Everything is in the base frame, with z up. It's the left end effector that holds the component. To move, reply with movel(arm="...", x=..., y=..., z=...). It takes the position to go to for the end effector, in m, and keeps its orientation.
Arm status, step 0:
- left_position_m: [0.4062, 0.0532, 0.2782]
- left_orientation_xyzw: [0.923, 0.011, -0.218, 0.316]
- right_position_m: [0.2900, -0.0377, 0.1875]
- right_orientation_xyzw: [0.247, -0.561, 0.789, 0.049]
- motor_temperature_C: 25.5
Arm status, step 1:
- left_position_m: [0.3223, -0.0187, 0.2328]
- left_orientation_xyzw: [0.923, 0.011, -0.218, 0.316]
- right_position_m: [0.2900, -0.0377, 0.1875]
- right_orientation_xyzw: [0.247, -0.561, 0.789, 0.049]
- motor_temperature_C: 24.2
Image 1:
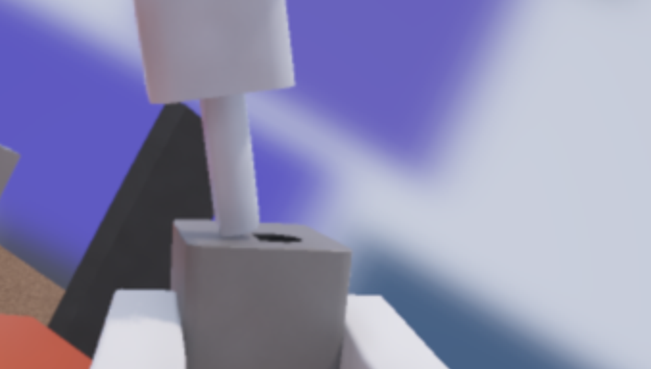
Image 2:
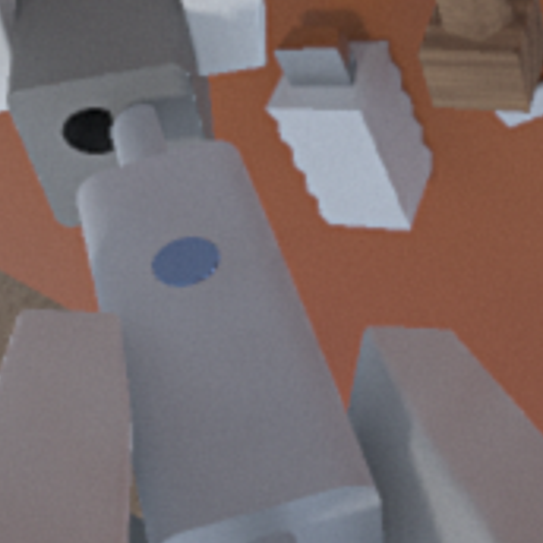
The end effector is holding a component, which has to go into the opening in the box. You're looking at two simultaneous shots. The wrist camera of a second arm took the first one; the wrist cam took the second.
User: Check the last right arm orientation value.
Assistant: [0.247, -0.561, 0.789, 0.049]
